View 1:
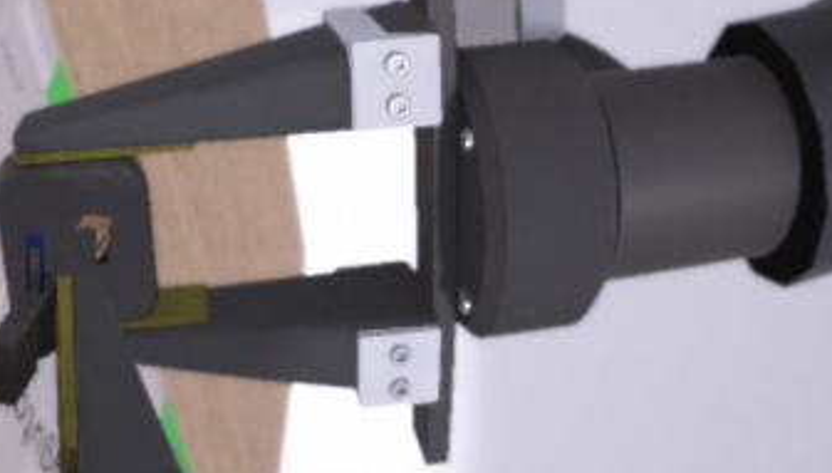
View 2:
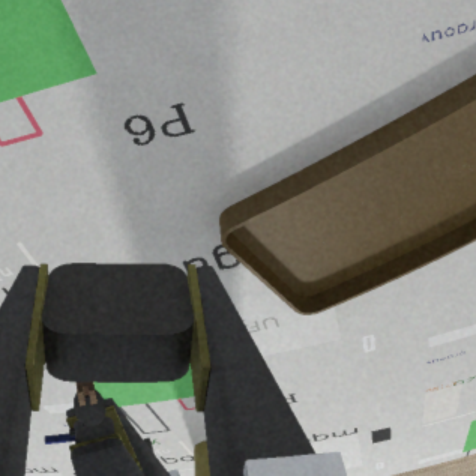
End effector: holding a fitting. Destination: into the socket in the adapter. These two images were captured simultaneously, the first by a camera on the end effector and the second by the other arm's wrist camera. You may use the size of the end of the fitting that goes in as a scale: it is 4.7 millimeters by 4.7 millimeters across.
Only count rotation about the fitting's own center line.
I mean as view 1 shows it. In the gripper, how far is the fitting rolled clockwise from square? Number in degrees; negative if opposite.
-1

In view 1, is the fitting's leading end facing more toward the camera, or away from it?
away
